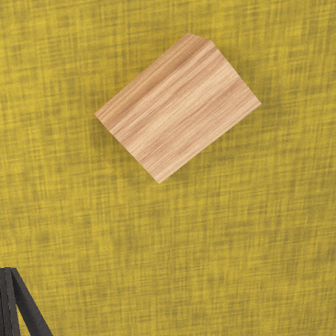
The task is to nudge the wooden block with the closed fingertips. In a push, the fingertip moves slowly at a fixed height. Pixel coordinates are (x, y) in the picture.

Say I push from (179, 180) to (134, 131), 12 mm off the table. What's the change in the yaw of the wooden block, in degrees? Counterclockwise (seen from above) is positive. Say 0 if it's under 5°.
-38
